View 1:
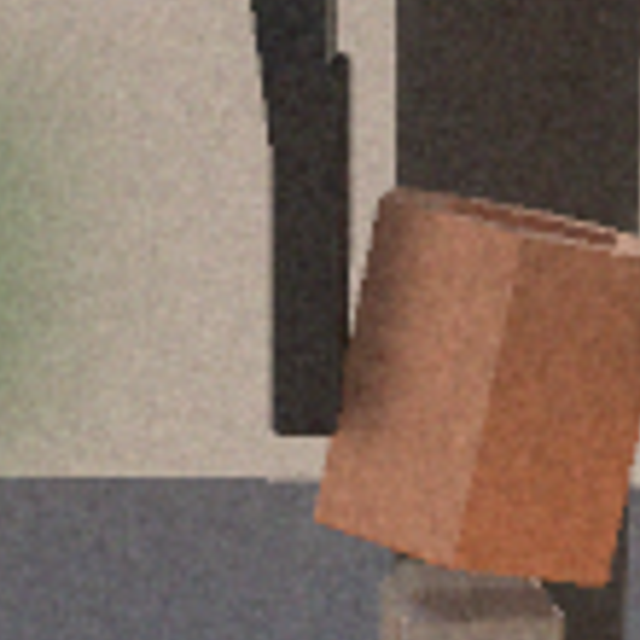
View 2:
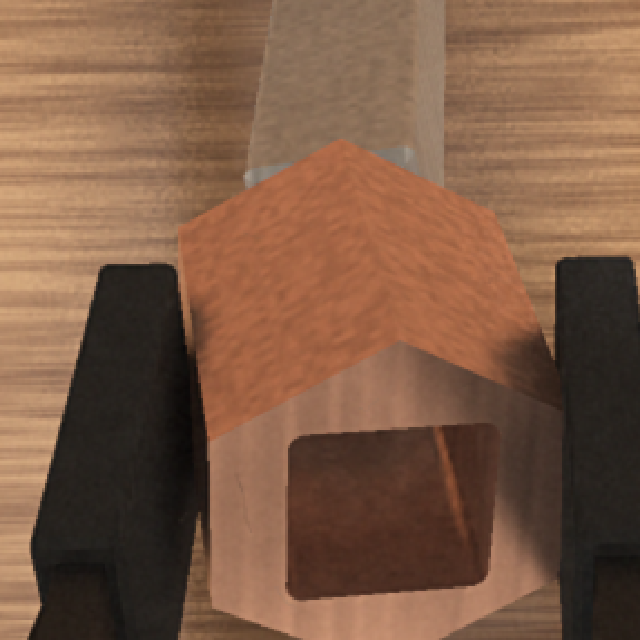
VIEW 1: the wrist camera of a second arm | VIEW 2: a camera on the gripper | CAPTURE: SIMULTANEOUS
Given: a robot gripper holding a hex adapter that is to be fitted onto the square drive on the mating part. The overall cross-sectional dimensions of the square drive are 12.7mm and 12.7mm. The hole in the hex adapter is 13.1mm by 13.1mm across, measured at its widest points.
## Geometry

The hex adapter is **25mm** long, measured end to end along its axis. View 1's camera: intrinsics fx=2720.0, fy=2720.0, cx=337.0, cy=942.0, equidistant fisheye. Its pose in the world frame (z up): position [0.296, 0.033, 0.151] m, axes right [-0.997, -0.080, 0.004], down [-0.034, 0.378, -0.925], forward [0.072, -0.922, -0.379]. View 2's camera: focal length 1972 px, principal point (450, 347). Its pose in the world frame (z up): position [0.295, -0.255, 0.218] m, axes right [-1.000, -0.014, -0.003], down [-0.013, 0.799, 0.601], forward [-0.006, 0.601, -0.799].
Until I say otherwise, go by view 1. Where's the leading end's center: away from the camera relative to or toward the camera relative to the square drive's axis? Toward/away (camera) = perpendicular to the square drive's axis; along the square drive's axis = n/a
toward
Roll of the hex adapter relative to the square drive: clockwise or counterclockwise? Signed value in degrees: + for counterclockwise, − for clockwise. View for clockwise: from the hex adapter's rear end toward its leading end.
-13
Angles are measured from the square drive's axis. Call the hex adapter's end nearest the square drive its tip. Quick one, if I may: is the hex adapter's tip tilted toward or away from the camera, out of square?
Toward
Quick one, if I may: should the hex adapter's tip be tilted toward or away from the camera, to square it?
Away
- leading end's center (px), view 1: (465, 537)
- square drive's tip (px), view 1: (471, 574)
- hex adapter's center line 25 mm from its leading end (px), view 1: (533, 223)
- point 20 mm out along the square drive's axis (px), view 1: (475, 323)
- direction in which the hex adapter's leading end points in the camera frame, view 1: [-0.19, 0.92, 0.35]
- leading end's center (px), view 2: (335, 295)
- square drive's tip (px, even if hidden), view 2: (343, 245)
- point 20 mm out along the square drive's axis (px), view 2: (329, 417)
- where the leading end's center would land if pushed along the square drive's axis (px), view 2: (338, 267)
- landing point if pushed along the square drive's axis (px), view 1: (464, 581)
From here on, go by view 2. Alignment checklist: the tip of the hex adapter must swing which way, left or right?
right
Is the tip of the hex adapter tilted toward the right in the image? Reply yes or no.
no
